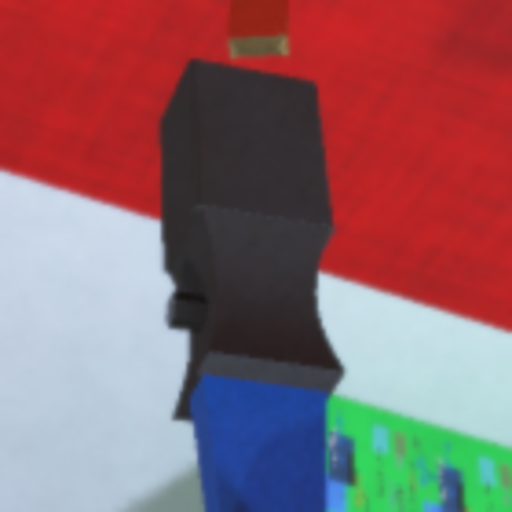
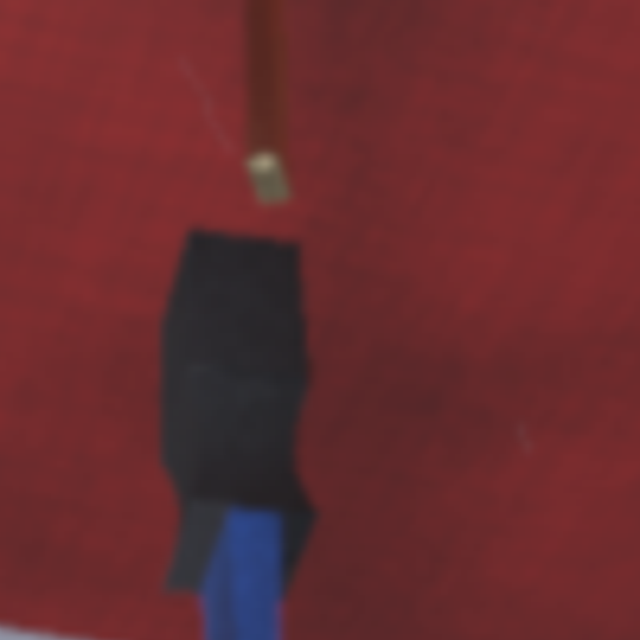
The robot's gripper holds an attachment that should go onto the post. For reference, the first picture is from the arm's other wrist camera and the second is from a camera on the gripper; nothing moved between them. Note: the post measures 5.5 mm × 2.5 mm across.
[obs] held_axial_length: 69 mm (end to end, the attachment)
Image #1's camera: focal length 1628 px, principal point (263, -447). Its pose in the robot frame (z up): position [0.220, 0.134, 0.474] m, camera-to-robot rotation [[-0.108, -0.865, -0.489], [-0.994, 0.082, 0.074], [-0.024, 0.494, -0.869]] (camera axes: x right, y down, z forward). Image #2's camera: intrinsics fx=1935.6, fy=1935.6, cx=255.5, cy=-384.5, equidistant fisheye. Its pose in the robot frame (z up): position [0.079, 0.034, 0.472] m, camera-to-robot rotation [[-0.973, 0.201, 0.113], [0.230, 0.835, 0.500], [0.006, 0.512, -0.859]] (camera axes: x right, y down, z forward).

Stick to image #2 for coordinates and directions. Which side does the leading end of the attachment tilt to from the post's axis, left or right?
left

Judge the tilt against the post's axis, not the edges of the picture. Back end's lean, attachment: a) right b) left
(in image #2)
a

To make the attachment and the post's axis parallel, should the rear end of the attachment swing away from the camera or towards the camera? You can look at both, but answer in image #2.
away

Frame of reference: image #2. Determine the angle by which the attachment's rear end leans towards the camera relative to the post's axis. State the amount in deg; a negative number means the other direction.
6

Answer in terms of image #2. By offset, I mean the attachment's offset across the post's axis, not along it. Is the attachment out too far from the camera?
Yes

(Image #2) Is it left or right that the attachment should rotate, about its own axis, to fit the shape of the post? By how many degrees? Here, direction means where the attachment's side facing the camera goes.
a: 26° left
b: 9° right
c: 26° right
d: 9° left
a

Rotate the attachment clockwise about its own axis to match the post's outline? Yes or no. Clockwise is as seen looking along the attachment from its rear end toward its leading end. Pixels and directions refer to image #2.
no
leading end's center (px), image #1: (237, 100)
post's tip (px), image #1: (258, 51)
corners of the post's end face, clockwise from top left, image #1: (235, 48), (279, 45), (281, 54), (236, 57)
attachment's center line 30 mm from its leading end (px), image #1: (261, 436)
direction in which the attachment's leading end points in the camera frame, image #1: [-0.07, -0.53, 0.84]
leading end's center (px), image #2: (228, 284)
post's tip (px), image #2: (268, 185)
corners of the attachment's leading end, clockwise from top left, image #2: (187, 223), (301, 238), (267, 342), (158, 328)
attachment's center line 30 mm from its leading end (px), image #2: (240, 588)
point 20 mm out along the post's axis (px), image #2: (271, 380)
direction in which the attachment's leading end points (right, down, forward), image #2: [-0.04, -0.43, 0.90]
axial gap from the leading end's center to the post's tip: 9 mm
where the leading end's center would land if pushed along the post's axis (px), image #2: (228, 201)
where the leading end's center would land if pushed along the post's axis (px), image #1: (241, 24)
